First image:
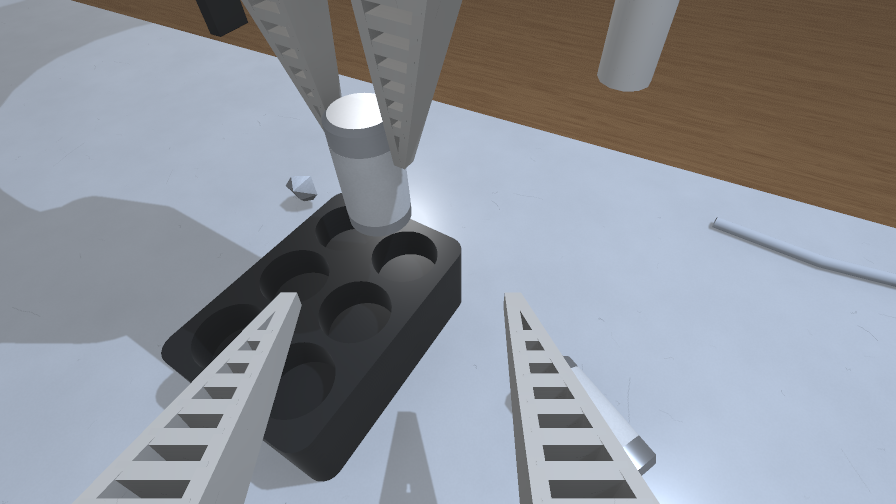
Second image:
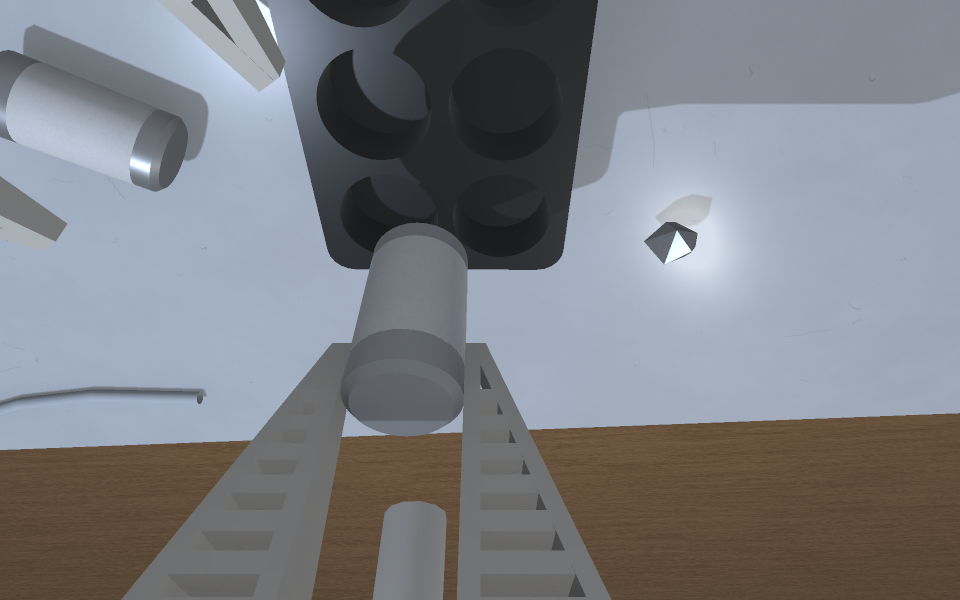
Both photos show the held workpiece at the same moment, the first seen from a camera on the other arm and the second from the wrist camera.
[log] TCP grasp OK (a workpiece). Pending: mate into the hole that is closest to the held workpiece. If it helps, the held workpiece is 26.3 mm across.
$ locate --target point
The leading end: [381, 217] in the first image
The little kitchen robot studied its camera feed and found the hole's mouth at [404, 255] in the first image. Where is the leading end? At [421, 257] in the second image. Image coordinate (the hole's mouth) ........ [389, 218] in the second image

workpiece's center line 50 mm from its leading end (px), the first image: [359, 113]
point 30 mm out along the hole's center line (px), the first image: [396, 207]
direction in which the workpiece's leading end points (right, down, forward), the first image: [0.01, 0.63, 0.77]
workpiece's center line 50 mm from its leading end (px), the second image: [402, 402]
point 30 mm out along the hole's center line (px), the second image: [374, 282]
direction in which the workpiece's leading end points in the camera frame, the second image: [0.00, -0.68, 0.74]
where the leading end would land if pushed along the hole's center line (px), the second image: [426, 222]
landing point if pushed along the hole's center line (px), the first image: [387, 243]
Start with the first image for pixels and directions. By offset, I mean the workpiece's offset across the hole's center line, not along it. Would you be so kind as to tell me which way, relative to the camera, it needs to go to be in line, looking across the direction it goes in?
Toward the camera
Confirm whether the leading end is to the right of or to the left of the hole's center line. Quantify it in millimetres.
left, 6.8 mm
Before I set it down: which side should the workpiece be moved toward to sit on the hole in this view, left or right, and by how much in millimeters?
Right, 6.8 millimeters
